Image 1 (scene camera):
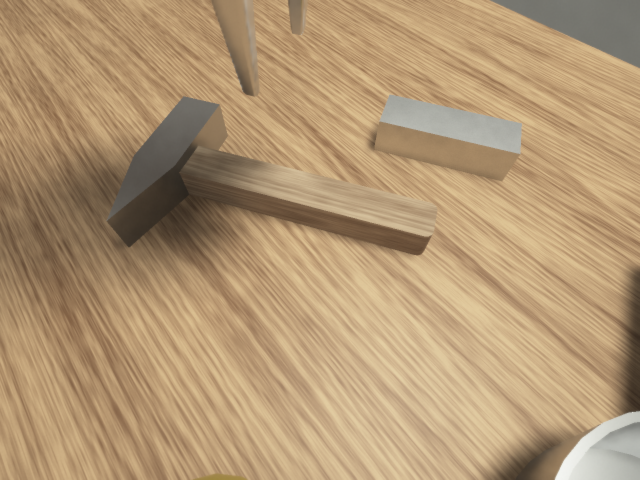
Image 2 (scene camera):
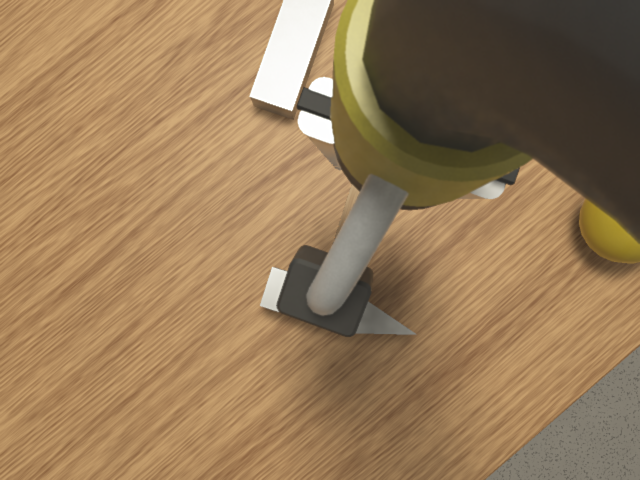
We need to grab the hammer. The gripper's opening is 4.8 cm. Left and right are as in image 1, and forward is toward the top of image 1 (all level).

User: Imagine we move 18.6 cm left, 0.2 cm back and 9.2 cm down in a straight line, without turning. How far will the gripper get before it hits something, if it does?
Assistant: All the way
